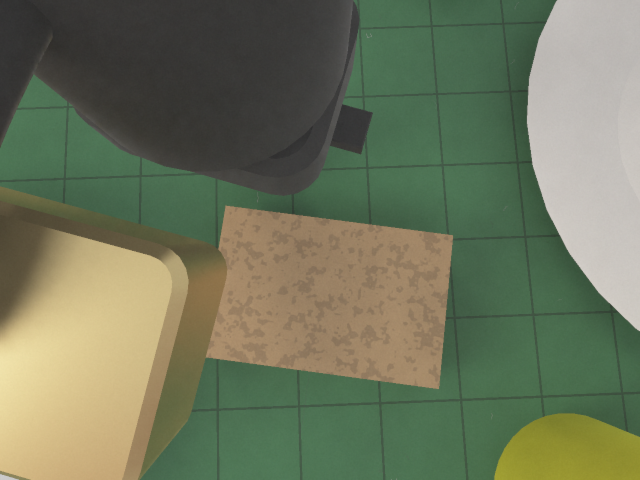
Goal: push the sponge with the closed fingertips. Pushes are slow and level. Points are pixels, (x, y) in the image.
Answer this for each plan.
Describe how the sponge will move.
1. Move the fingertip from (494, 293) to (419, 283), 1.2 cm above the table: It slides along with almost no turn.
